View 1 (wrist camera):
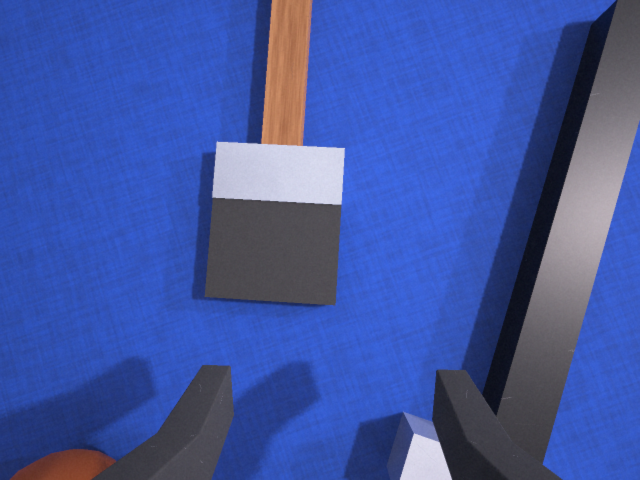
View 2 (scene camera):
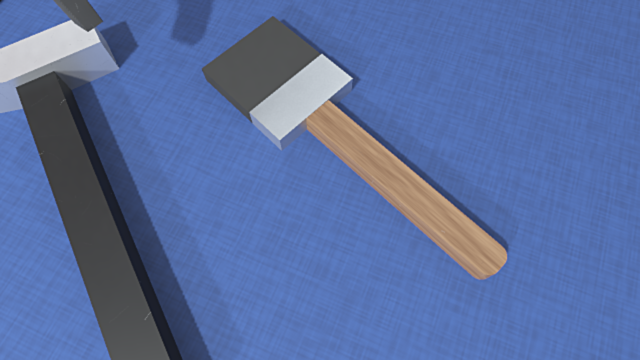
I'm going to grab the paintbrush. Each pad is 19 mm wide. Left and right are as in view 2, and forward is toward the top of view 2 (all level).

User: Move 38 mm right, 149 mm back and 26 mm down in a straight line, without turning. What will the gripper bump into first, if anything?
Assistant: Nothing
